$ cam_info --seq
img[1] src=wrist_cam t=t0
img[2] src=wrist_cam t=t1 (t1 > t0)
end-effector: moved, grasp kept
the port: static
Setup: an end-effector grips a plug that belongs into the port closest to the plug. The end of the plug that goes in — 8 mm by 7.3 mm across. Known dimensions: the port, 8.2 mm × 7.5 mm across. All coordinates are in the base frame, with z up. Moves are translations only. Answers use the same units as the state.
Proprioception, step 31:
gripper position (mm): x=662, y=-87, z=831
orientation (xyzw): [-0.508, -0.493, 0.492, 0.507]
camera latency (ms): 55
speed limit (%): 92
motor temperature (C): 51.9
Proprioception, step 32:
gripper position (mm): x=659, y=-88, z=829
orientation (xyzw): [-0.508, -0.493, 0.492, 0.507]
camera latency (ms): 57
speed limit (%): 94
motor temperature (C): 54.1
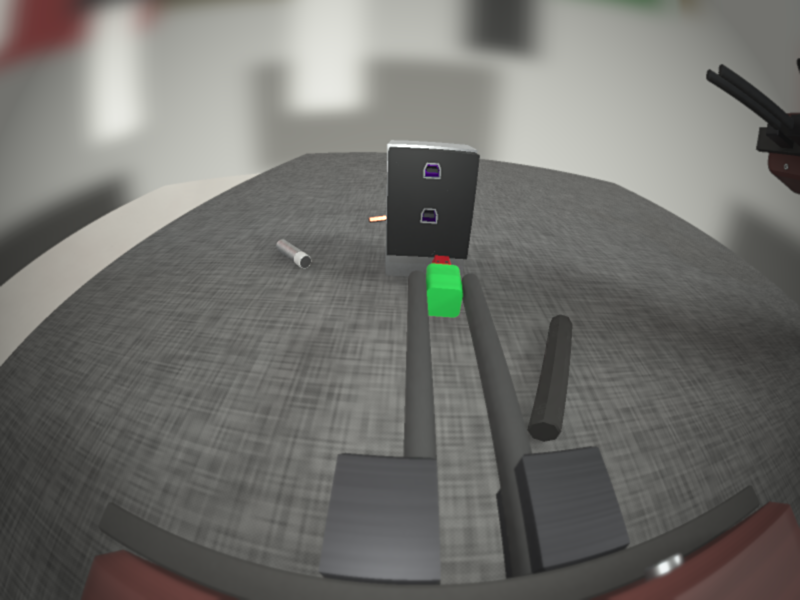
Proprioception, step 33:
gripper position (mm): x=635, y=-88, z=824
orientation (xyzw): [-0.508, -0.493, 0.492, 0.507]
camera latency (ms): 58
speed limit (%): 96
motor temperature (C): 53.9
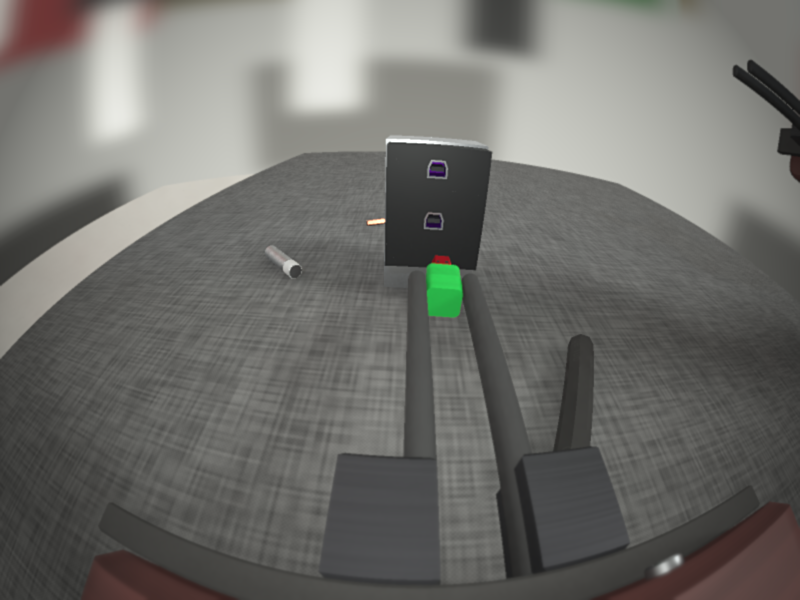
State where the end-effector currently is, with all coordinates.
x=635, y=-88, z=824
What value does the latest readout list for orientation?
[-0.508, -0.493, 0.492, 0.507]
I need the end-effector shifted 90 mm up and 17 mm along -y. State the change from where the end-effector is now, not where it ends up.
x=0, y=-17, z=90
